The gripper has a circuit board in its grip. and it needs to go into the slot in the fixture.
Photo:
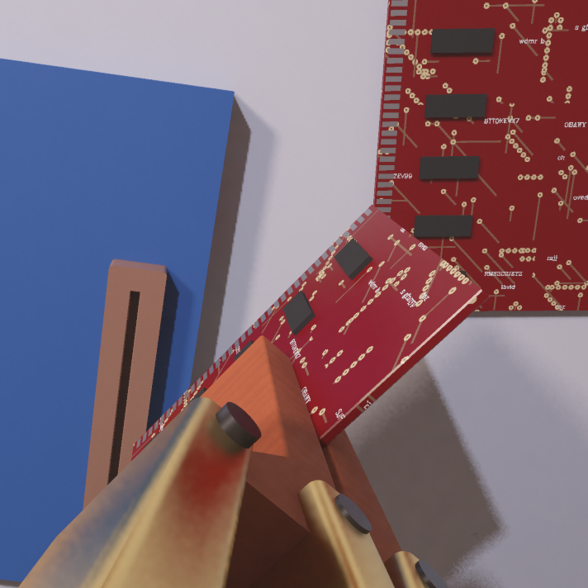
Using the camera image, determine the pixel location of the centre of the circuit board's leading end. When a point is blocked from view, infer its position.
[248, 333]
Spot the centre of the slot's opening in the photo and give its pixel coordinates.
[118, 434]
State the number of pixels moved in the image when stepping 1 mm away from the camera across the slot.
3.6
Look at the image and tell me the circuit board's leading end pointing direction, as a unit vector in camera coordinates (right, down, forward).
[0.02, -0.33, 0.94]
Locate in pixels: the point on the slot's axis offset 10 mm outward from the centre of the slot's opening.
[114, 453]
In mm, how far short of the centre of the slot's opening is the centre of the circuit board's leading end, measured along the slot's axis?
15 mm
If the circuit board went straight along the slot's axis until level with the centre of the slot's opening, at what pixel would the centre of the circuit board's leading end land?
[242, 312]
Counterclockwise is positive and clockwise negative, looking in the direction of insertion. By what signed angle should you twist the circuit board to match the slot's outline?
+34°
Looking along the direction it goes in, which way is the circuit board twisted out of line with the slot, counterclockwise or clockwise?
It's twisted 34° clockwise out of line.
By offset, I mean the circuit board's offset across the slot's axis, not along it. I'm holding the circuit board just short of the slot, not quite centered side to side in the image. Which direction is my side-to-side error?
Rightward.
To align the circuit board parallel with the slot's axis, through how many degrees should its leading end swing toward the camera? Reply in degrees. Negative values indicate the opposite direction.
-1
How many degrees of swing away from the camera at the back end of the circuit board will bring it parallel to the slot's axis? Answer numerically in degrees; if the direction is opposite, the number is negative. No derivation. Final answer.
-1
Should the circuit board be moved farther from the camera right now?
Yes
